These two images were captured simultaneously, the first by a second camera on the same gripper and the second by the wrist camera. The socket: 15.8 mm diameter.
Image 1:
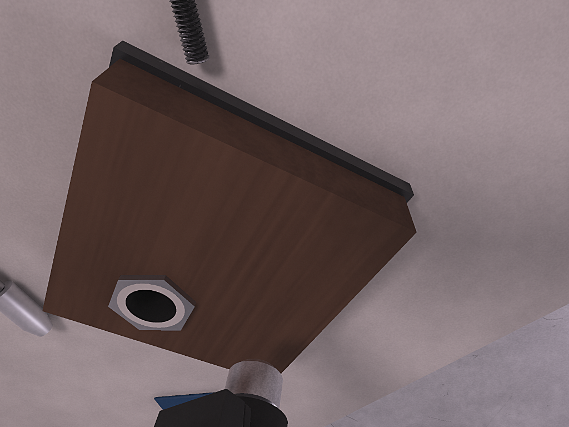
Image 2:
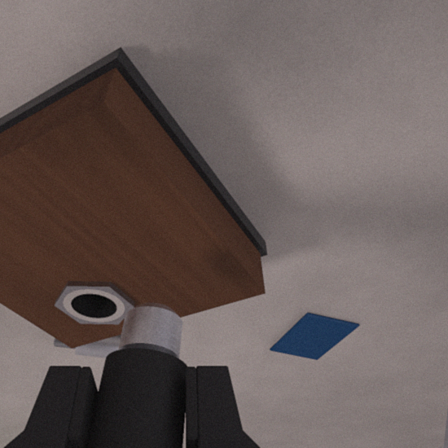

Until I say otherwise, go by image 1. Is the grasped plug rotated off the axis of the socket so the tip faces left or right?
right
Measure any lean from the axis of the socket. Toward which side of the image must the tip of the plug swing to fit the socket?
Left
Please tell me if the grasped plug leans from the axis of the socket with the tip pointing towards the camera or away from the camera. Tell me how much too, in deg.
0 degrees
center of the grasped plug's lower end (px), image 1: (257, 369)
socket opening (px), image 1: (151, 306)
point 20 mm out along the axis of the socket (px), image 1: (128, 364)
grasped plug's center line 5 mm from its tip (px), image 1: (254, 386)
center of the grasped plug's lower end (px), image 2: (155, 312)
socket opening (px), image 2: (94, 306)
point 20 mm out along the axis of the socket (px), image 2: (81, 366)
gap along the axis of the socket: 16 mm
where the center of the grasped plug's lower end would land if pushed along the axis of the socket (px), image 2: (159, 262)
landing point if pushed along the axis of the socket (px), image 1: (261, 323)
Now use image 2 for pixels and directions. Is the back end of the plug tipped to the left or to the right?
left
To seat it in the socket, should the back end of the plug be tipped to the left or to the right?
right
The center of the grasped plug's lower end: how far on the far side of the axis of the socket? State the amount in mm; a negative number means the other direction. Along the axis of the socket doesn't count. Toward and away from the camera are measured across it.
-30
